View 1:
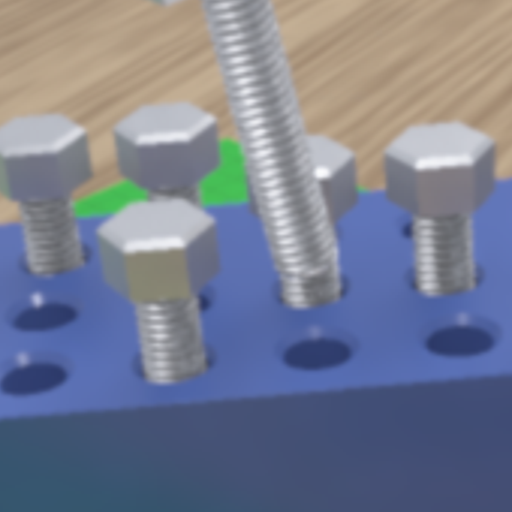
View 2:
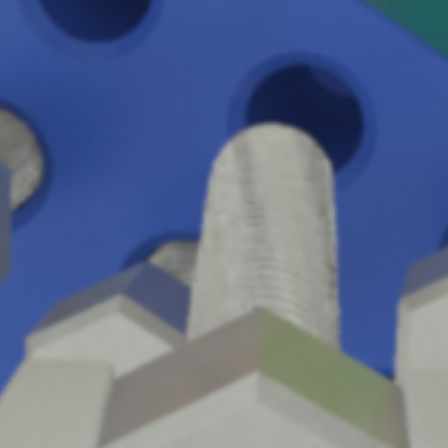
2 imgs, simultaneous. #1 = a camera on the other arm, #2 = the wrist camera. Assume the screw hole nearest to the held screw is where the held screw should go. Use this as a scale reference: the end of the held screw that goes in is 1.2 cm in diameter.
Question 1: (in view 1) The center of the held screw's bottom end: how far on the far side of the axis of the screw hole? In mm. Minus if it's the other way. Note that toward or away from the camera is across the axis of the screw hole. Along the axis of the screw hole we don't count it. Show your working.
View 1: tip at (306, 262), screw hole at (316, 347)
View 2: tip at (272, 179), screw hole at (301, 126)
Let g be the gap along the axis, d the offset away from view 1's camera, and s the offset to the right in view 1
s ≈ -0.4 mm
In view 1 it looks 15.8 mm out along the axis: 0.86 g + 0.5 d = 15.8
In view 2 it looks 5.9 mm out along the axis: 0.29 g + 0.96 d = 5.9
Solving: g = 18.0 mm, d = 0.7 mm
=> +0.7

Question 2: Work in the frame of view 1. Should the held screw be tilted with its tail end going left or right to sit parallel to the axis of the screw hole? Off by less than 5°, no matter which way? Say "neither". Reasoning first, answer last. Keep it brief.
Tip at (306, 262)
50 mm back along its center line: (239, 14)
If it were straight, that would be at (283, 0)
The difference has a component of 45.0 px left
At about 5.92 px/mm, that's 45.0 / 5.92 = 7.6 mm
Its tail end leans asin(7.6 / 50) = 9° that way, so its tip points right
=> Right

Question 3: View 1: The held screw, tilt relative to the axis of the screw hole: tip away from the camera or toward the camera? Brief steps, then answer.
If it were straight, the held screw would be seen about 63° from end-on
It's seen about 60° from end-on
Its tail end leans 63 - 60 = 3° toward the camera, so its tip points away from the camera
=> Away
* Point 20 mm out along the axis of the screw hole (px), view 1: (308, 253)
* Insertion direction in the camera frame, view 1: [0.09, 0.88, 0.48]
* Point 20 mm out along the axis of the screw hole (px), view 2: (268, 176)
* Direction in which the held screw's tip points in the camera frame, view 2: [-0.03, -0.26, 0.97]
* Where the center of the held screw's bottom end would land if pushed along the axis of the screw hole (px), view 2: (301, 133)
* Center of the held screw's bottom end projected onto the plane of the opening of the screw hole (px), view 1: (314, 346)

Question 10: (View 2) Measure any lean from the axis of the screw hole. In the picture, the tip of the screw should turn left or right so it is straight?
right

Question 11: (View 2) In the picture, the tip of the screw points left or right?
left
